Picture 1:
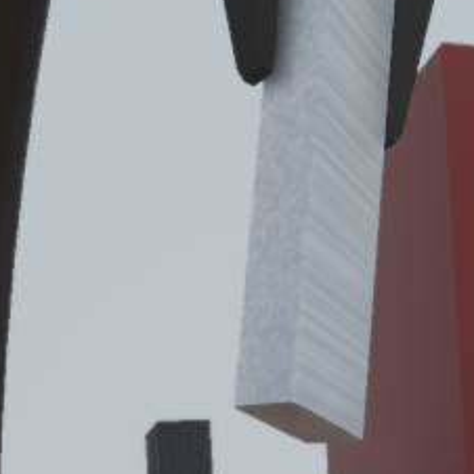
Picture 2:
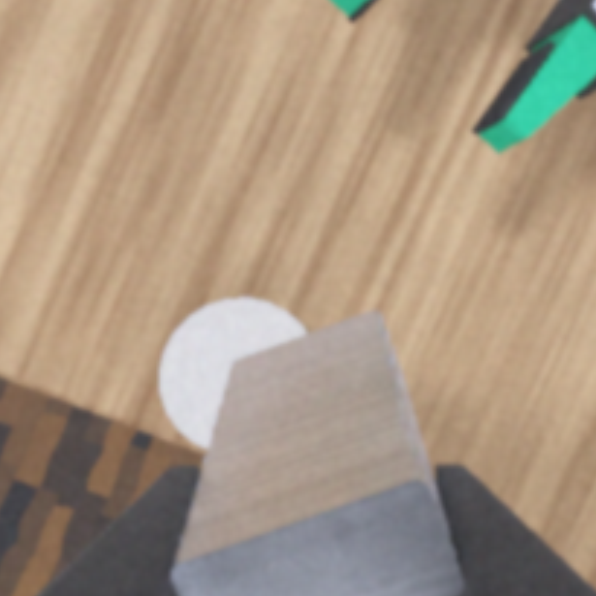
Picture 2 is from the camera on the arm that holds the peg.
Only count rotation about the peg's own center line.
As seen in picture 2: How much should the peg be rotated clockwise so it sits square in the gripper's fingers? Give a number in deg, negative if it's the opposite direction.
20
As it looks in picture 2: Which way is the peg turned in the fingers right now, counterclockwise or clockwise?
counterclockwise
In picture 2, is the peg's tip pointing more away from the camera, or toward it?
away
